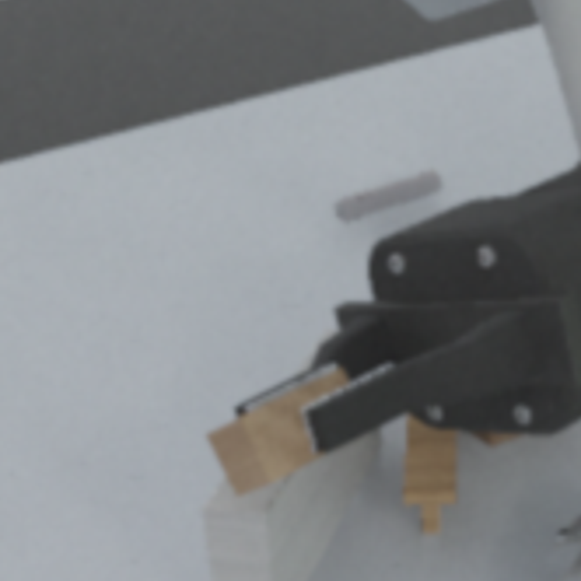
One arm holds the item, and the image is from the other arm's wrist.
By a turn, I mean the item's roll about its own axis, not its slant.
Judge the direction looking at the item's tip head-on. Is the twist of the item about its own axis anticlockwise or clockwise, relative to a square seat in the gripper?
Anticlockwise
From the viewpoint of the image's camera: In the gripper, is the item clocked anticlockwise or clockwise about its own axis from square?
Anticlockwise
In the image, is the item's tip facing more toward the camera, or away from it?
Toward
